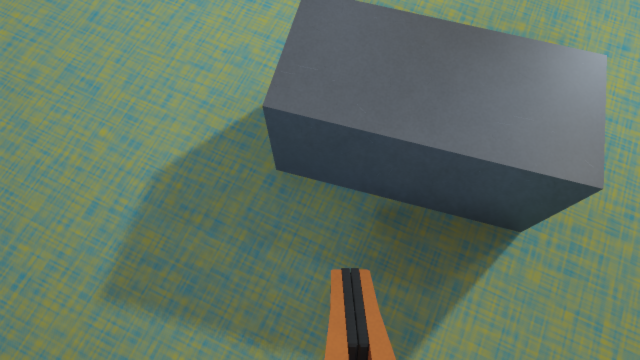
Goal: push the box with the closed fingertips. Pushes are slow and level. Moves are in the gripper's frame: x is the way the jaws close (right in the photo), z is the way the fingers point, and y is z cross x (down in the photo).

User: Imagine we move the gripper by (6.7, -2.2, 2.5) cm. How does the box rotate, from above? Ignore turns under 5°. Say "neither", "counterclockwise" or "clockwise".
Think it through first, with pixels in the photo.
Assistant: The push goes from (349, 279) to (561, 171).
In the photo, it goes mostly right.
The center of mass is at (420, 119). Projected to the push's height, it's at (427, 105).
The push's line passes below the center of mass.
Pushing right, below the center of mass, turns it counterclockwise.
Answer: counterclockwise
